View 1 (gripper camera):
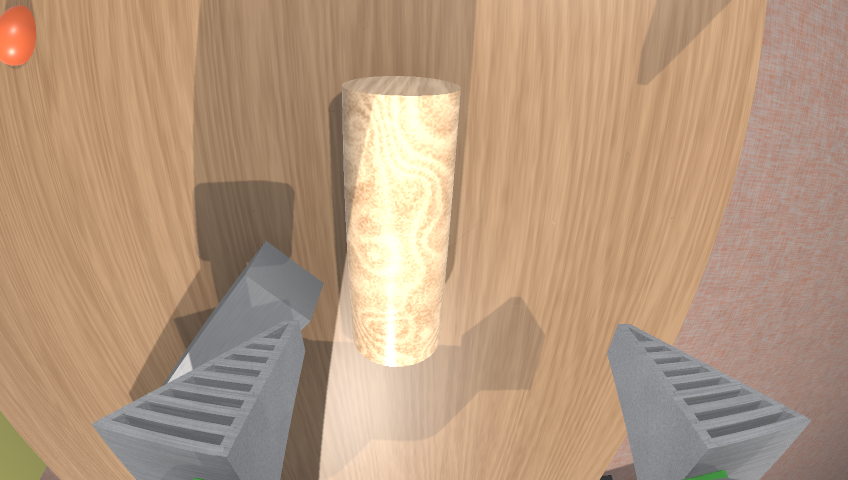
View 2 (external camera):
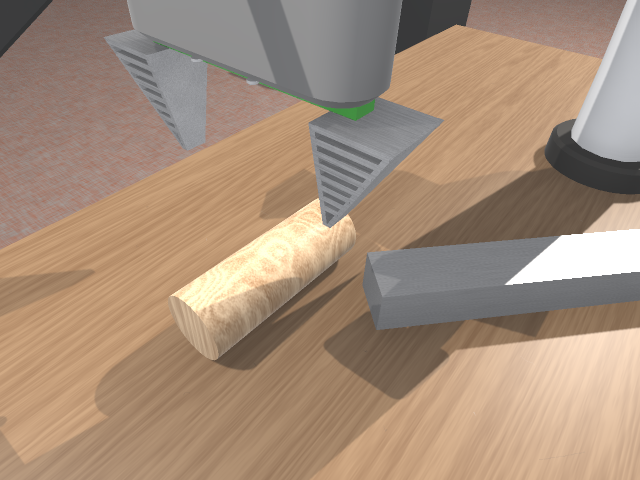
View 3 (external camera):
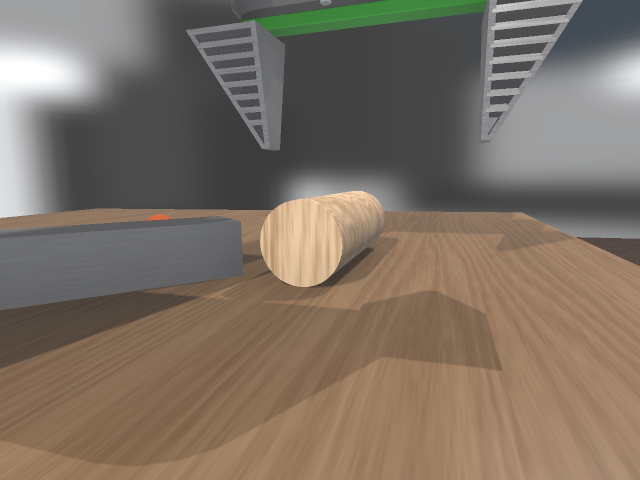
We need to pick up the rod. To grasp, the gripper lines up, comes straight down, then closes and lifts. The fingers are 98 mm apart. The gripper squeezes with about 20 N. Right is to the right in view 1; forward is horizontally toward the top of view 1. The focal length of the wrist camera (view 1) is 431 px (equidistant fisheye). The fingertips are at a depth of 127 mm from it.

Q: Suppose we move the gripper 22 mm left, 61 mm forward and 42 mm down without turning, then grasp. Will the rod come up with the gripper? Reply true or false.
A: true

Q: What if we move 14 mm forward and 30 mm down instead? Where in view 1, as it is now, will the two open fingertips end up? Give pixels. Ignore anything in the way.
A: [316, 247] and [593, 252]

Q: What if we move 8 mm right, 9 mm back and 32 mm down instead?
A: [345, 297] and [598, 299]

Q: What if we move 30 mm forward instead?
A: [284, 253] and [637, 259]
